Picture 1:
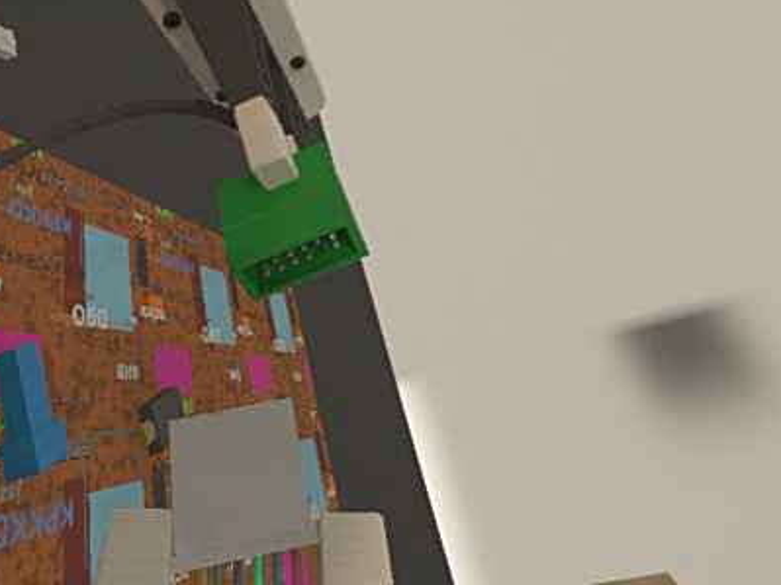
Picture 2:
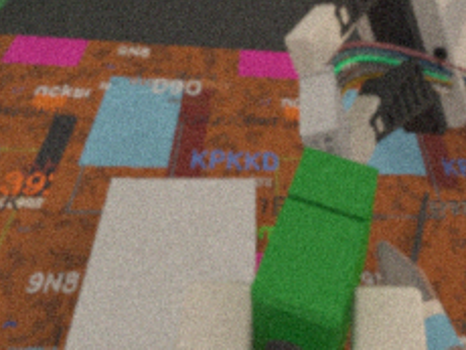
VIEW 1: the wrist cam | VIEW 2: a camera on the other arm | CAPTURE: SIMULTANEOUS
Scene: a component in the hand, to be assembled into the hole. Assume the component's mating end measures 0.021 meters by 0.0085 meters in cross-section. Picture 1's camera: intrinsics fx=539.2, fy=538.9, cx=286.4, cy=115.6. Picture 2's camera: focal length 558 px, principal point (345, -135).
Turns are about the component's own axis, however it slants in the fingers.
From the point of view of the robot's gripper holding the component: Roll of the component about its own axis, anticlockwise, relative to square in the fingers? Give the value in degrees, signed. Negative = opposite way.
4
